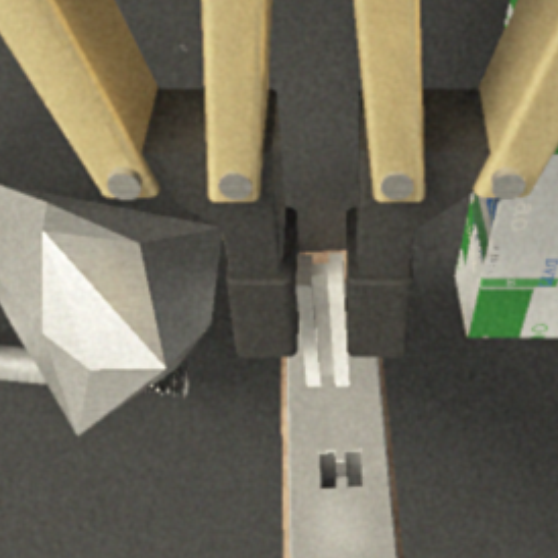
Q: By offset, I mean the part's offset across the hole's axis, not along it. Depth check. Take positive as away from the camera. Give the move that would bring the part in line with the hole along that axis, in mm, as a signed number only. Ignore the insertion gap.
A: -7
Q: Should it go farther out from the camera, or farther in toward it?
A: Farther in toward the camera, 7 mm.
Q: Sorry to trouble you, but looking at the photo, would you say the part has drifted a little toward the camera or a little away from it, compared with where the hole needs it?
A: away
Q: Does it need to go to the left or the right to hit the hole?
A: right
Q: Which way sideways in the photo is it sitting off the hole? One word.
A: left
